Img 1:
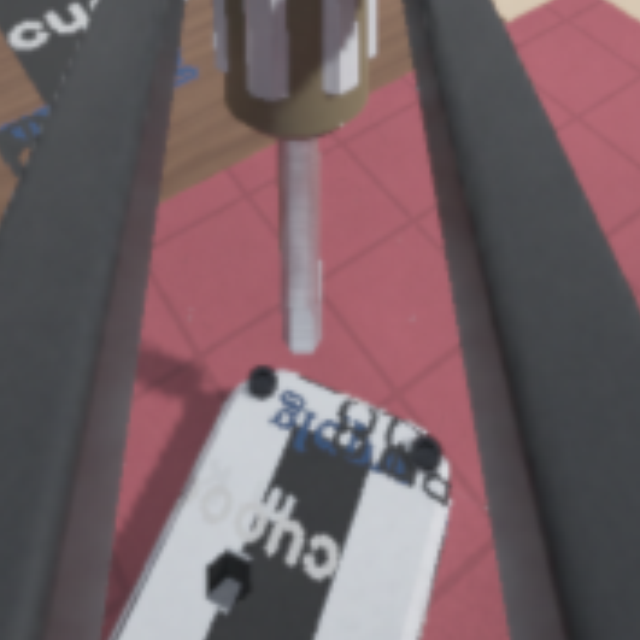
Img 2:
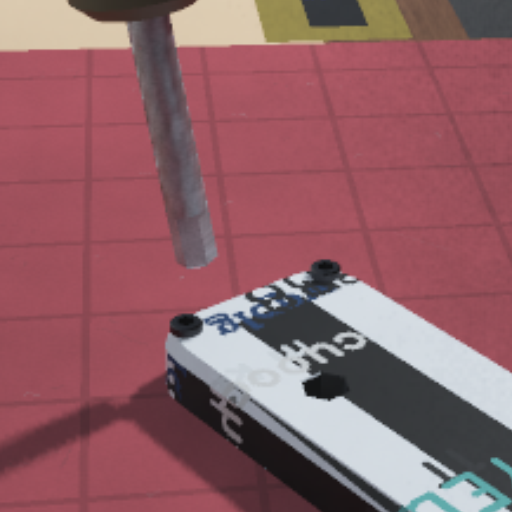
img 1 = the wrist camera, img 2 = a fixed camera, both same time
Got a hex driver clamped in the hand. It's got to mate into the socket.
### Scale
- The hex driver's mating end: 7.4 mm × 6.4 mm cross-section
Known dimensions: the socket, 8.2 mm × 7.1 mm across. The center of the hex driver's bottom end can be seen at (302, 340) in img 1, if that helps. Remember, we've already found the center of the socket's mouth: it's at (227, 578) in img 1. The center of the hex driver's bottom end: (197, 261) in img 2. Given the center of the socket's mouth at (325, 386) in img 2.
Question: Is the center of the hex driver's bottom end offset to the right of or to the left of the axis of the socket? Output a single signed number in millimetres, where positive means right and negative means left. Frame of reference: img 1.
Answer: 14.1
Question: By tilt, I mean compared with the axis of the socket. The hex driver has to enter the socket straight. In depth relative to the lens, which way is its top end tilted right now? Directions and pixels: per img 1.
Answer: Away from the lens
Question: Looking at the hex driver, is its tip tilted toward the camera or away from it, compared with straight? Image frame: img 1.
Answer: toward
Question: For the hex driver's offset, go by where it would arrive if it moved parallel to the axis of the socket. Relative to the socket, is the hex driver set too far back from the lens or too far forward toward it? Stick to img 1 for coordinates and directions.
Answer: Too far back from the lens, 30.8 mm.
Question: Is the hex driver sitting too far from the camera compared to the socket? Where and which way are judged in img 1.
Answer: Yes
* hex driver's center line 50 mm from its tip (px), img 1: (296, 96)
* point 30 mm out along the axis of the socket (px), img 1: (218, 462)
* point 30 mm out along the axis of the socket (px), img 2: (328, 227)
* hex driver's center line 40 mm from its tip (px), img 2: (154, 48)
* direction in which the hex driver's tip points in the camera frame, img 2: [0.13, 0.93, 0.34]
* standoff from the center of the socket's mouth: 9.6 mm
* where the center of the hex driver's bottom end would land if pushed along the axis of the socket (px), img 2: (198, 307)
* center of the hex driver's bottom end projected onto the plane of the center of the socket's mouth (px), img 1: (302, 373)
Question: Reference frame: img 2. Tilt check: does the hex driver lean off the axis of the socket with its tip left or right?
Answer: right
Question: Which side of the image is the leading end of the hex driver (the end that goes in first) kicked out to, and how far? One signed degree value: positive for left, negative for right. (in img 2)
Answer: -10°
